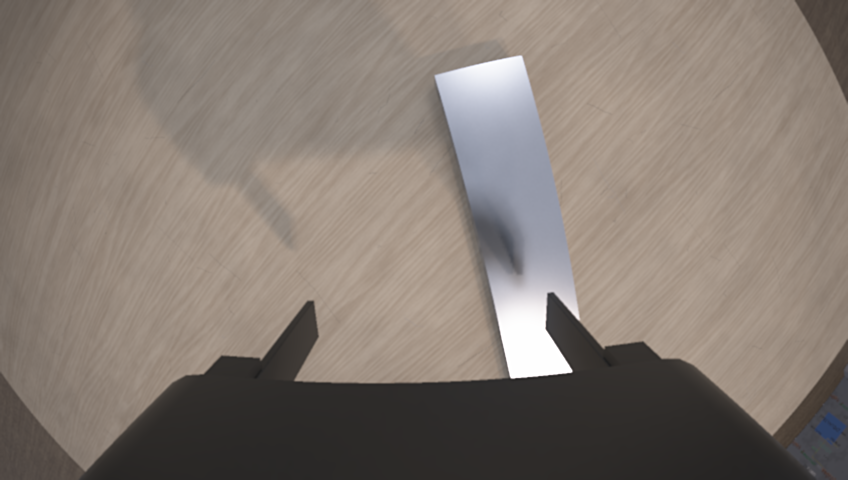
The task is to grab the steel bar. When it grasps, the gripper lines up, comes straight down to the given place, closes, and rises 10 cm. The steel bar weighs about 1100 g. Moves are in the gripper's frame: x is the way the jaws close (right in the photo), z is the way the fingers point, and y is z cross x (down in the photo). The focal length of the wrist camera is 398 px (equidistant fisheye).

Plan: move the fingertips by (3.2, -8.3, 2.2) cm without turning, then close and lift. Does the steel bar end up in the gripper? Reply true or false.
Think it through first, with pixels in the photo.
Open fingertips: (386, 116) and (598, 116)
Their height above the table: 2.2 cm
Way in: clear.
Between the pads: nothing. They close 0.4 cm short of it.
Answer: false

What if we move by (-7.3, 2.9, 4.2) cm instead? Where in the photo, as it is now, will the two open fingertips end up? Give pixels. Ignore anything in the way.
(225, 333) and (385, 336)

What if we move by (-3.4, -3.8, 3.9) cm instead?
(266, 218) and (456, 210)

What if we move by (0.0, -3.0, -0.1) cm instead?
(308, 250) and (549, 242)
